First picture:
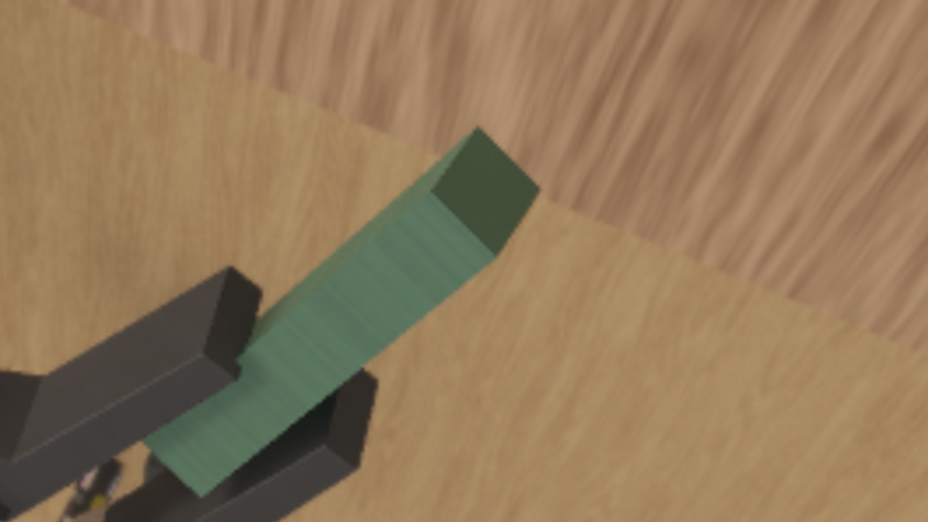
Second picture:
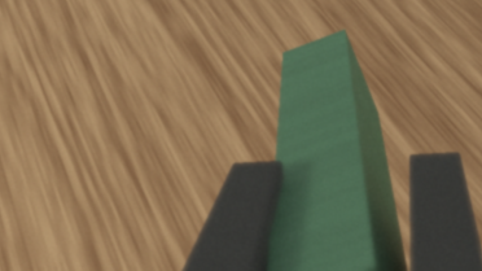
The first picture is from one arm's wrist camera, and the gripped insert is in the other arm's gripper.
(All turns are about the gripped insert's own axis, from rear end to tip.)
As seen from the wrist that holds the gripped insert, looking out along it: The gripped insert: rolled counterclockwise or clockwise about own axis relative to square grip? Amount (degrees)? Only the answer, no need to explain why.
counterclockwise, 16°
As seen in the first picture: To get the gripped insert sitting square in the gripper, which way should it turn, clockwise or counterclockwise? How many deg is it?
counterclockwise, 16°
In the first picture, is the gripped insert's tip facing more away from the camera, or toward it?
toward
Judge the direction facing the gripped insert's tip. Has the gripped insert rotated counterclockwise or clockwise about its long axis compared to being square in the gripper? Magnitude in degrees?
clockwise, 16°
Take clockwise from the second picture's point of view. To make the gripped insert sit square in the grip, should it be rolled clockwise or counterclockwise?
clockwise
